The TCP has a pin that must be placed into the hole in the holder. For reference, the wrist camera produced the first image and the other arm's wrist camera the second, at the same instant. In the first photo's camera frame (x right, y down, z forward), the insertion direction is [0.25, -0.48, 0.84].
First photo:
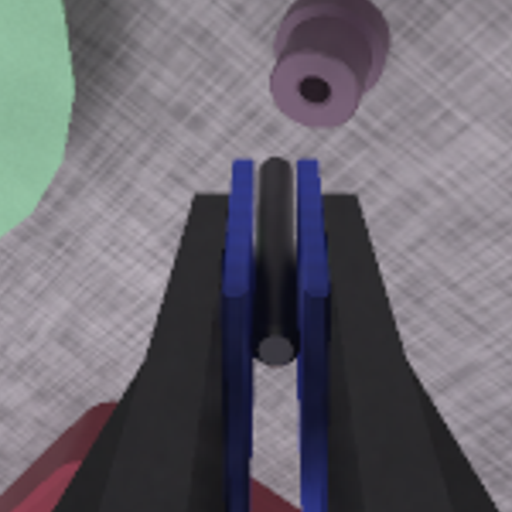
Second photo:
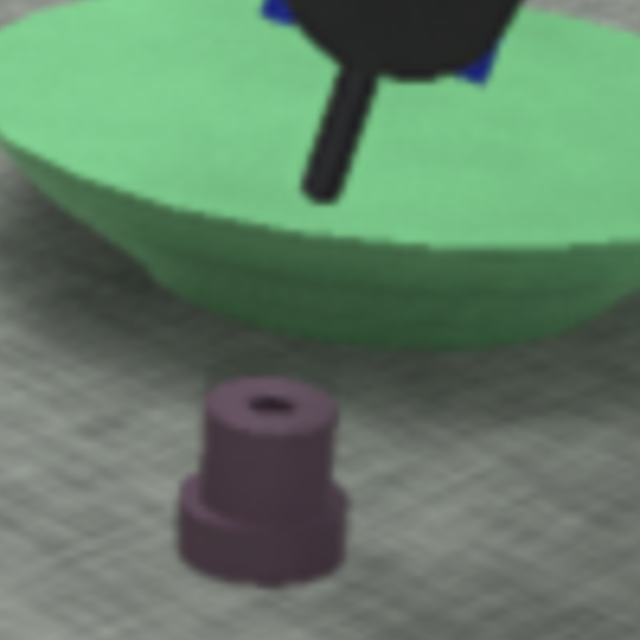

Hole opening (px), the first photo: (313, 91)
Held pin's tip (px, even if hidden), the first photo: (275, 170)
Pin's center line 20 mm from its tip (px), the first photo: (275, 256)
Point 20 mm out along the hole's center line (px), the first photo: (280, 176)
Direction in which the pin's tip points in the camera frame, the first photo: [0.00, -0.29, 0.96]
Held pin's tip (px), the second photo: (318, 195)
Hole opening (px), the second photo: (271, 402)
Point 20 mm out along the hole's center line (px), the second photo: (285, 218)
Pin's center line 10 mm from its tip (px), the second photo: (345, 114)
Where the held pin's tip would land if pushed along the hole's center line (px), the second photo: (302, 406)
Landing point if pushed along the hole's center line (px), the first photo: (315, 74)
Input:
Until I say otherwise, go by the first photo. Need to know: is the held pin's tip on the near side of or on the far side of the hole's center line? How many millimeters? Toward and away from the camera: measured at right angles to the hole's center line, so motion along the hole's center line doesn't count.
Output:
3.0 mm to the near side
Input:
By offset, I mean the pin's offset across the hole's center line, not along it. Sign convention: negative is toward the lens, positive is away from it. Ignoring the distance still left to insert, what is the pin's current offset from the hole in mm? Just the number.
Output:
-3.0
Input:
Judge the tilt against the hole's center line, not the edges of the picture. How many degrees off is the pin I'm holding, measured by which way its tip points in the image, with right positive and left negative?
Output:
-9.9°
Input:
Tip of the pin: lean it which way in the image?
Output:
Right
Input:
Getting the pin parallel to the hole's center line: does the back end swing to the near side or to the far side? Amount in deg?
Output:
16.5° to the far side
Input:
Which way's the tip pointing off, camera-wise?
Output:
Away from the camera.
